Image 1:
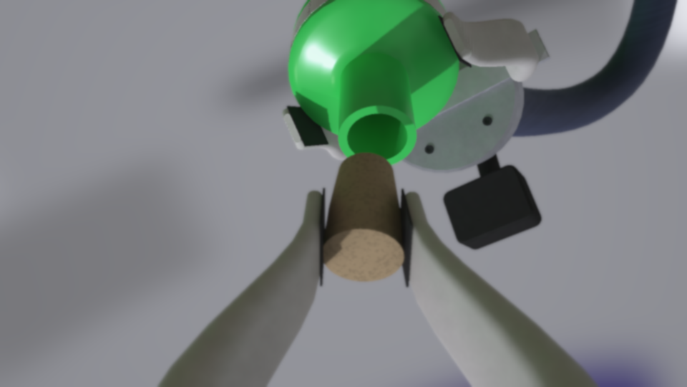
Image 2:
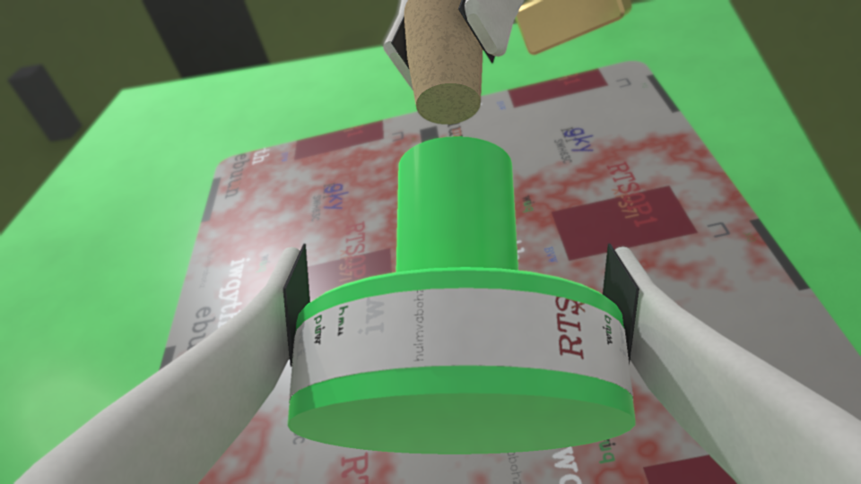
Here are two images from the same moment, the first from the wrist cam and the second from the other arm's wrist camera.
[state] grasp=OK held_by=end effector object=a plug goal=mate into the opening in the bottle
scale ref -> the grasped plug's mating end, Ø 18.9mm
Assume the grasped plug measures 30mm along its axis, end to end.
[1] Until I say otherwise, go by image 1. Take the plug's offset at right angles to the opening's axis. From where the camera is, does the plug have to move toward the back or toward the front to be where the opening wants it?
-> back

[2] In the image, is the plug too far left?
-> Yes

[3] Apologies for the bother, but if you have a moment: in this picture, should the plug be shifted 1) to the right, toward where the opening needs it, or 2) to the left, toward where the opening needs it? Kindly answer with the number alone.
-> 1

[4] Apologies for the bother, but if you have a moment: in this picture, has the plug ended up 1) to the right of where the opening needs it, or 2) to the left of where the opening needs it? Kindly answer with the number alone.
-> 2

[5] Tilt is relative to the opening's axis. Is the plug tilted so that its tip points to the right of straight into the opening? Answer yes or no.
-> yes
